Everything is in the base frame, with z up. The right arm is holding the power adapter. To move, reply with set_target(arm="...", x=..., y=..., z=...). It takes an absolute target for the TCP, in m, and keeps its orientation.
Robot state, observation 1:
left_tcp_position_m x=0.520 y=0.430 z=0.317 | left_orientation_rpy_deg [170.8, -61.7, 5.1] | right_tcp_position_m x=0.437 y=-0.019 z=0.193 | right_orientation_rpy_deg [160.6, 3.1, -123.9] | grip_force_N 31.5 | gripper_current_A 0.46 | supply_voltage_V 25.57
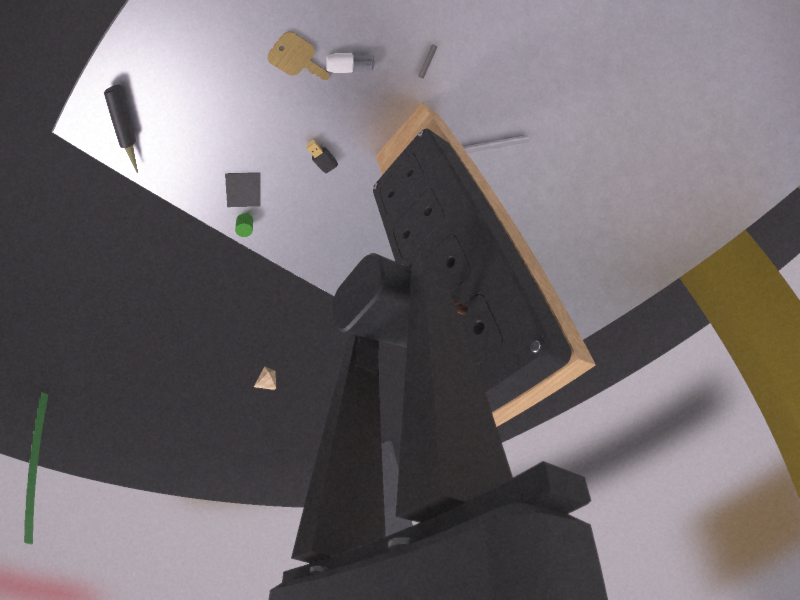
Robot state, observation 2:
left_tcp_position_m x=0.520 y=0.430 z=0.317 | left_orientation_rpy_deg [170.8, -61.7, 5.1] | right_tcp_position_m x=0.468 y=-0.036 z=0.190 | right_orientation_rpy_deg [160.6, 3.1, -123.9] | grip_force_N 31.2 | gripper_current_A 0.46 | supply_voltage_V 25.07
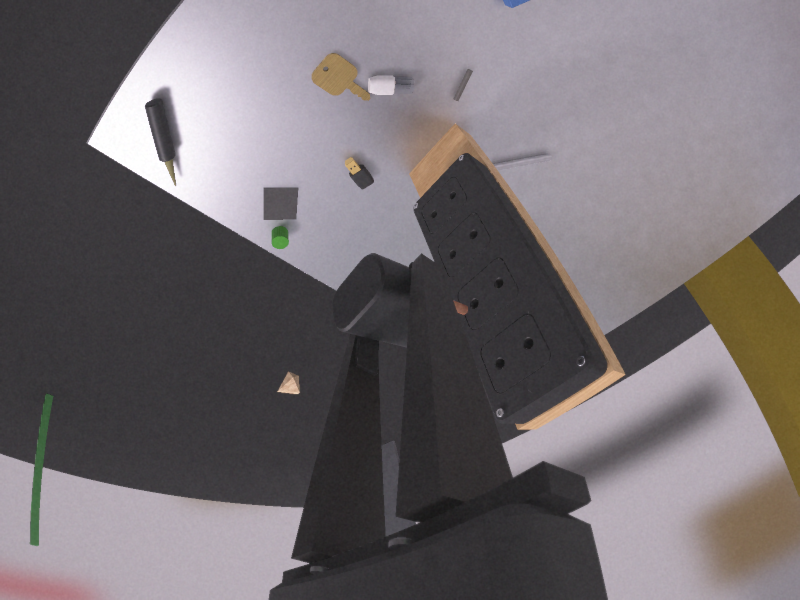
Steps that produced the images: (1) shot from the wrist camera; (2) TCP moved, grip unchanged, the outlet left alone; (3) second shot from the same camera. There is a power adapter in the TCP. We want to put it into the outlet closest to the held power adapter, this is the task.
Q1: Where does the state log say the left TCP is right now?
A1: x=0.520 y=0.430 z=0.317

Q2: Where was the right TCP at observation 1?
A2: x=0.437 y=-0.019 z=0.193

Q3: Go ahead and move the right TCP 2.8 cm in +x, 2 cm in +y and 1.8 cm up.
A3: set_target(arm="right", x=0.496, y=-0.016, z=0.208)
